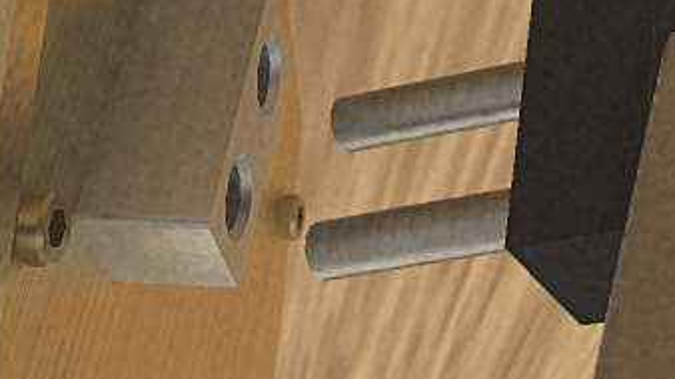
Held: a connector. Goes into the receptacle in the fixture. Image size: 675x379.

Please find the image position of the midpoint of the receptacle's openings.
(254,135)
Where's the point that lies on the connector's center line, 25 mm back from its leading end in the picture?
(615,134)
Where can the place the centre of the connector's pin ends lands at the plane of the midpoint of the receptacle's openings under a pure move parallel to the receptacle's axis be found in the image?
(244,181)
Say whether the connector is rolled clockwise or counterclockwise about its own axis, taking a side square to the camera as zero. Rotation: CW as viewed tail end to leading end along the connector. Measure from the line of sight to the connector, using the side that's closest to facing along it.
Clockwise
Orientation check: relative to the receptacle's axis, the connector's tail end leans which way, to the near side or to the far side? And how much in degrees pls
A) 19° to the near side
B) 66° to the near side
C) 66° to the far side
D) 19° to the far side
A
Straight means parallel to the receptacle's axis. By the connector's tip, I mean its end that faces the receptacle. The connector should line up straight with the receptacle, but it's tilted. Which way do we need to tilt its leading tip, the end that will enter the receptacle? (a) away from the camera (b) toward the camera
b
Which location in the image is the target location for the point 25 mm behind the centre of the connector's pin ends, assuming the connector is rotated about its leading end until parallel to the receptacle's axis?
(638,201)
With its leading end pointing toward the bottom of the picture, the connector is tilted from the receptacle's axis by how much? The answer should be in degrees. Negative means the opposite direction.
12
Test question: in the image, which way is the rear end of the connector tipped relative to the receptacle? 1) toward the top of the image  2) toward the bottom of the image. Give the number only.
1
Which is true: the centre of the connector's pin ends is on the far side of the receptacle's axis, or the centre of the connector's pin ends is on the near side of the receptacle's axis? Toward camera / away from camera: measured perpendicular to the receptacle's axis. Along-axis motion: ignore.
Near side
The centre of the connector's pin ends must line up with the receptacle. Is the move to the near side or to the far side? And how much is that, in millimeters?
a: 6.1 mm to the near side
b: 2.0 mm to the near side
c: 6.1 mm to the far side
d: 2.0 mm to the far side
d
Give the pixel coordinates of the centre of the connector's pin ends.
(334,186)
